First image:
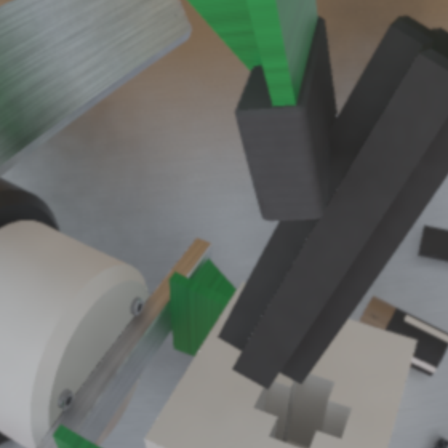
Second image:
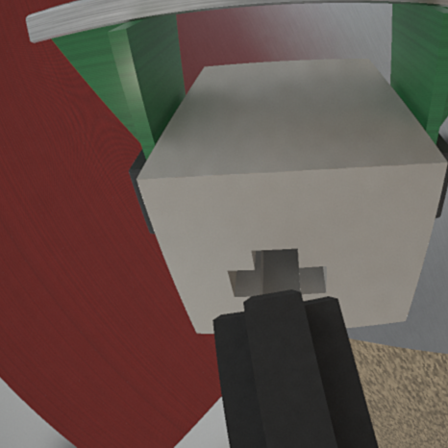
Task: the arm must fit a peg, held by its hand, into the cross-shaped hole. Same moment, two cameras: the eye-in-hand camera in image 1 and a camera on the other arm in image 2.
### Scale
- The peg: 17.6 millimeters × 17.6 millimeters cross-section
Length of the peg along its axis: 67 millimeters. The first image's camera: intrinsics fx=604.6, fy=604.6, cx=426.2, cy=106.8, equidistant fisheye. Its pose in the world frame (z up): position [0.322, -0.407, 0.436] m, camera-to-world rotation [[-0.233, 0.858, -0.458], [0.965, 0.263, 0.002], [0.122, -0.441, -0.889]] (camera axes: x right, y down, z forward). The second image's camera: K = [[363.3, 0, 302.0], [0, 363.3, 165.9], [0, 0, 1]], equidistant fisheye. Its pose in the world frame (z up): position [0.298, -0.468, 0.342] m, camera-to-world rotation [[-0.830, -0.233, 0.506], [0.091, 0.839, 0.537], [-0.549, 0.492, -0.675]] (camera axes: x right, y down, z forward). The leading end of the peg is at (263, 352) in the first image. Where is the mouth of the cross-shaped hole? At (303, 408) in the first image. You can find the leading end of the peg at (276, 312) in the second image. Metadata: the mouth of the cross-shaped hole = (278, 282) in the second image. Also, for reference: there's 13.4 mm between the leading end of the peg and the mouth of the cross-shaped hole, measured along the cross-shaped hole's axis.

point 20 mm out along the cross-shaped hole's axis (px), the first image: (314, 349)
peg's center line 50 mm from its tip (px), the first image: (391, 144)
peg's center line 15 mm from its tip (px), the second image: (295, 411)
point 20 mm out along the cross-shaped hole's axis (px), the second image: (279, 378)
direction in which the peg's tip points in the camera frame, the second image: [-0.20, -0.73, 0.66]
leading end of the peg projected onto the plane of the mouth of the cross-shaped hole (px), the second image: (276, 248)
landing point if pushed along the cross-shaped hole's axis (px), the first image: (259, 391)

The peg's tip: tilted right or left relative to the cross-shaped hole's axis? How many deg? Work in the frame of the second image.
left, 9°

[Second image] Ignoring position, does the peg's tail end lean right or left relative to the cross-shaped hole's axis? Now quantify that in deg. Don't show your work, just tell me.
right, 9°

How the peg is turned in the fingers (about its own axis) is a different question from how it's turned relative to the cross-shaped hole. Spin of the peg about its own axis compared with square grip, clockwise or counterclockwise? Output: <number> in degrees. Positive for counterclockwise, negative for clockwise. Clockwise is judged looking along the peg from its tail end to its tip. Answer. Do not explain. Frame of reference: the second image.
-10

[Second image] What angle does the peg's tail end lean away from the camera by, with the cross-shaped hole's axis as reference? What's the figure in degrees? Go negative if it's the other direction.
15

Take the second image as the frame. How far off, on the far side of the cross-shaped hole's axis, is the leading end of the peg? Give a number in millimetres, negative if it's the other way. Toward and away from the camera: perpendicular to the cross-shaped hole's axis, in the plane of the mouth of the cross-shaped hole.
-9.4

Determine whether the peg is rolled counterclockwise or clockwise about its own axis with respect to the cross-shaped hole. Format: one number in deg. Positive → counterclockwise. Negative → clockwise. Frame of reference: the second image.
1
